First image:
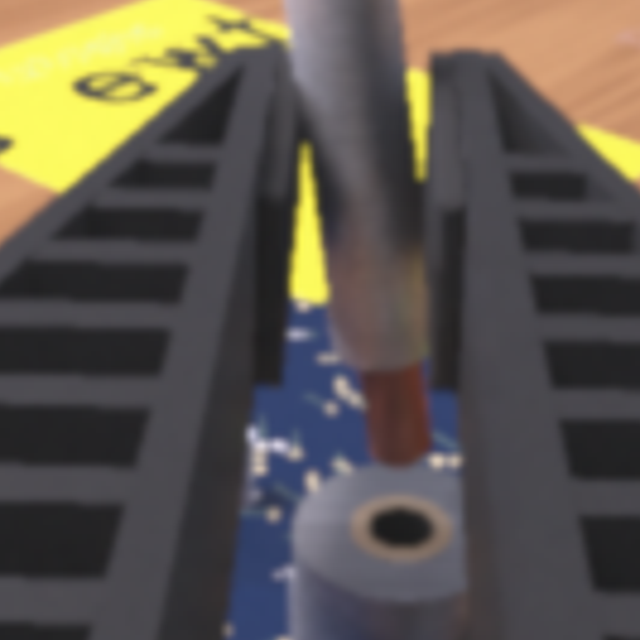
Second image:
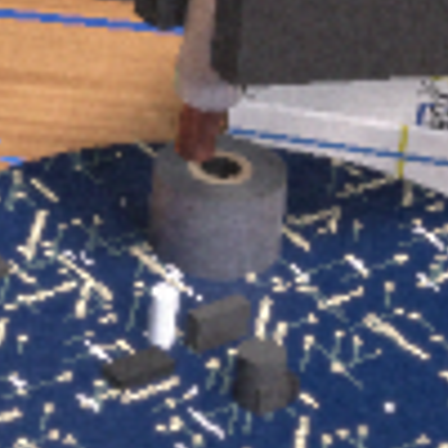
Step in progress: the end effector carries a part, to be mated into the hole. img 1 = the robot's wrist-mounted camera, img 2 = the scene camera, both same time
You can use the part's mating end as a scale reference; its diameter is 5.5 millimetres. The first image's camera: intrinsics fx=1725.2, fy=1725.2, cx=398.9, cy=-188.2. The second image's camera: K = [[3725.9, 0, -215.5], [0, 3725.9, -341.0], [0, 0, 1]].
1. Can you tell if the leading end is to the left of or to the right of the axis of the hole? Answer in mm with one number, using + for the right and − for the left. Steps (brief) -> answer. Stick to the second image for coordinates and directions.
Leading end at [193, 154], hole at [220, 167]
Gap along the axis ≈ 3.5 mm
Pushed straight in, it lands at [191, 176]
Its miss has a component of 28.4 px to the left
Scale that way ≈ 7.48 px/mm
Offset = 28.4 / 7.48 = 3.8 mm
=> -3.8

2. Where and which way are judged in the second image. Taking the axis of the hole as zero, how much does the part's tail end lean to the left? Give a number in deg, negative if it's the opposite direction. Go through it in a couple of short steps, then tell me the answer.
Leading end at [193, 154]
10 mm back along its center line: [205, 95]
If it were straight, that would be at [198, 89]
The difference has a component of 7.2 px to the right
At about 7.59 px/mm, that's 7.2 / 7.59 = 0.9 mm
Its tail end leans asin(0.9 / 10) = 5° that way, so its leading end points to the left
=> -5

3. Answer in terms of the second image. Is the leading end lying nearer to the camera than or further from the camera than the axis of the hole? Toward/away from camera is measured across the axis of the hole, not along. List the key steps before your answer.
The second image: leading end at [193, 154], hole at [220, 167]
The first image: leading end at [402, 455], hole at [401, 527]
Let g be the gap along the axis, d the offset away from the second image's camera, and s the offset to the right in the second image
s ≈ -3.8 mm
In the second image it looks 1.4 mm out along the axis: 0.86 g + 0.51 d = 1.4
In the first image it looks 5.7 mm out along the axis: 0.81 g - 0.36 d - 0.46 s = 5.7
Solving: g = 3.5 mm, d = -3.1 mm
=> nearer

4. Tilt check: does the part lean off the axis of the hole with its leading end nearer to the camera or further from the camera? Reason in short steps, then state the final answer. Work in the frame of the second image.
If it were straight, the part would be seen about 59° from end-on
It's seen about 53° from end-on
Its tail end leans 59 - 53 = 6° nearer to the camera, so its leading end points further from the camera
=> further

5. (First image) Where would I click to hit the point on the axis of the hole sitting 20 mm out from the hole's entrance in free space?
[409, 309]

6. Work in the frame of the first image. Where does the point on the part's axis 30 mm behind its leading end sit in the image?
[359, 131]

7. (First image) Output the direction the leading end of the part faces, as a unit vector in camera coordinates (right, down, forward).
[0.12, 0.97, 0.23]

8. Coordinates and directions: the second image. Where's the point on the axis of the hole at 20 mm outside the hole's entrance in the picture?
[232, 37]

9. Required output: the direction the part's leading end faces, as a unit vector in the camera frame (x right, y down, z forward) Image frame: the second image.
[-0.11, 0.85, 0.51]

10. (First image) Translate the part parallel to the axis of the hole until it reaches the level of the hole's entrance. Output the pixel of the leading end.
[400, 491]
